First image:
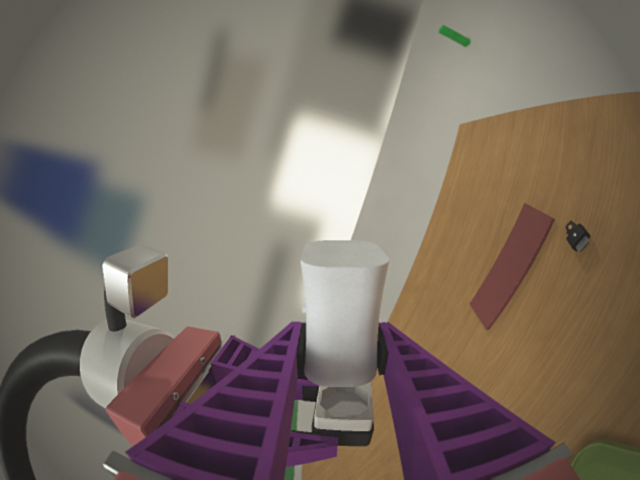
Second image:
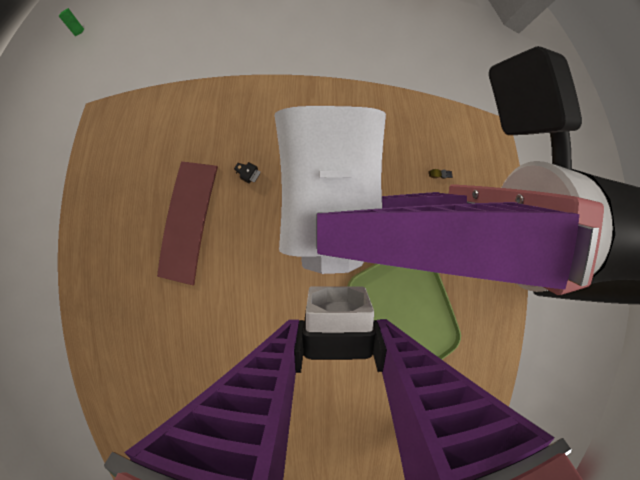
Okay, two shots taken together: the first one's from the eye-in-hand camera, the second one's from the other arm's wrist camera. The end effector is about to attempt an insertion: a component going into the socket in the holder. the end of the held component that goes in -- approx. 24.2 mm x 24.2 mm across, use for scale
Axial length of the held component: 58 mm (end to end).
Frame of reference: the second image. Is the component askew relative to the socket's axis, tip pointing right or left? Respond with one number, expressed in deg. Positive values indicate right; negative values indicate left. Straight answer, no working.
1
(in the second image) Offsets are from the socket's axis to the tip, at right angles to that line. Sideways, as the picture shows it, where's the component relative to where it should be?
Too far left
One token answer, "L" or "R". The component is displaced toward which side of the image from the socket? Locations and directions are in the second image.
L
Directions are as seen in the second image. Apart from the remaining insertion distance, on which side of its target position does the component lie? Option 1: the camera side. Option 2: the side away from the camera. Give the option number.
1
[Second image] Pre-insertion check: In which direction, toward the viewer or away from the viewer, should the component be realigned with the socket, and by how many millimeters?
Away from the viewer, 4.3 mm
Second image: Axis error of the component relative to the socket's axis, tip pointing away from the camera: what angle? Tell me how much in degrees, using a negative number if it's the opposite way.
1
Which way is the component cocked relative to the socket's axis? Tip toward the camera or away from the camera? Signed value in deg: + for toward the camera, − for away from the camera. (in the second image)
-1
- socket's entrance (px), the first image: [345, 399]
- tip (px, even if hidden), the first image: [339, 369]
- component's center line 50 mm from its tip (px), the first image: [342, 271]
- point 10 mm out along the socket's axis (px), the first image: [346, 386]
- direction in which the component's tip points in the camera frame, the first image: [0.00, 0.98, 0.21]
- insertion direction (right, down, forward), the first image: [-0.01, 0.97, 0.23]
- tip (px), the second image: [331, 263]
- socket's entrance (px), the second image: [338, 298]
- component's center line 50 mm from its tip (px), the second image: [329, 137]
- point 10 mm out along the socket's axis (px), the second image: [339, 277]
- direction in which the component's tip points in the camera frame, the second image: [0.02, 0.97, 0.24]
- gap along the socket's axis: 17.9 mm
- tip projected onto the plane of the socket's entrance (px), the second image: [330, 302]
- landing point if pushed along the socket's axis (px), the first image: [337, 393]
